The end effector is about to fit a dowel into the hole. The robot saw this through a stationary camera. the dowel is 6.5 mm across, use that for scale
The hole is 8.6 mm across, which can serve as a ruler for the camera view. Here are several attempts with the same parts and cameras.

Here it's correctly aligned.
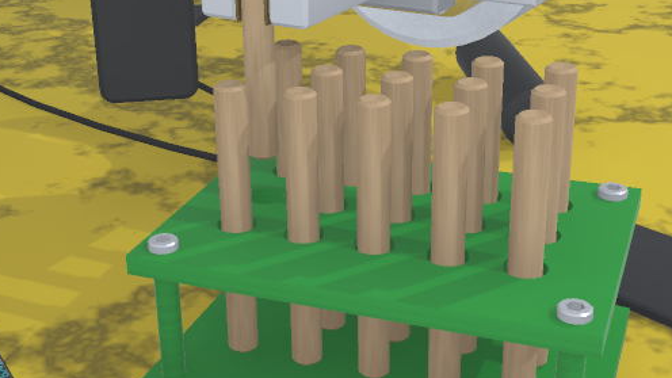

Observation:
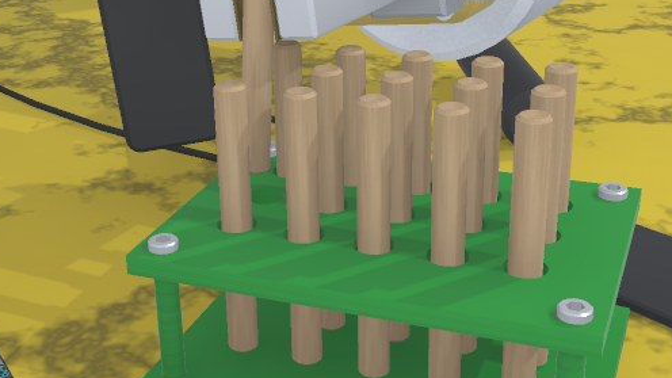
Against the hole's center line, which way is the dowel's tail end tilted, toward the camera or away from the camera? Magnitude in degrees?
0°

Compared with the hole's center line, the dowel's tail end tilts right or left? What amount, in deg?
right, 4°

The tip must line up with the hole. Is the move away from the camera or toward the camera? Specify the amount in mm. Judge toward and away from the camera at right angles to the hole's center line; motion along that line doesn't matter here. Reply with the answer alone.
toward, 3.3 mm
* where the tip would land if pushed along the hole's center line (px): [256, 190]
